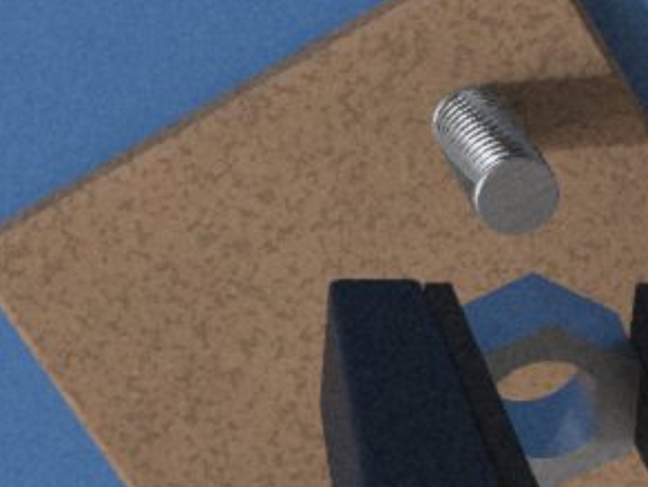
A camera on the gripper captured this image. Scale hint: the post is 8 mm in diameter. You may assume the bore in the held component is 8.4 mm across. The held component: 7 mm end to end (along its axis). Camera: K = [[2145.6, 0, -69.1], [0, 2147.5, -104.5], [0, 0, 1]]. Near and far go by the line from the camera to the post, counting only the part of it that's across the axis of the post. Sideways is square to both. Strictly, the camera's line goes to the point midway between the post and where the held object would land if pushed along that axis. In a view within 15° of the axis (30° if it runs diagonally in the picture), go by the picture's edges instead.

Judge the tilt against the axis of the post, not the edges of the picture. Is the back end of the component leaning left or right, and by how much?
Left, 5.2°
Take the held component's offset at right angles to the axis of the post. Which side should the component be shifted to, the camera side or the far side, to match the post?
The far side, 8.2 mm.
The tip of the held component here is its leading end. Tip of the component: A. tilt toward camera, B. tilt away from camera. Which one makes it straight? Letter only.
B
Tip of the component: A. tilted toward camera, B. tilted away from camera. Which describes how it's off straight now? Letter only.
A
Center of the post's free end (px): (517, 197)
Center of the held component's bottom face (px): (525, 353)
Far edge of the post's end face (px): (536, 230)
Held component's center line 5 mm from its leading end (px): (539, 395)
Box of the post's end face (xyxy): [475, 159, 559, 236]
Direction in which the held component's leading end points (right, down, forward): [0.04, -0.40, 0.92]
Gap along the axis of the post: 35.6 mm
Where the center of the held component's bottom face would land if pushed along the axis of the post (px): (420, 156)
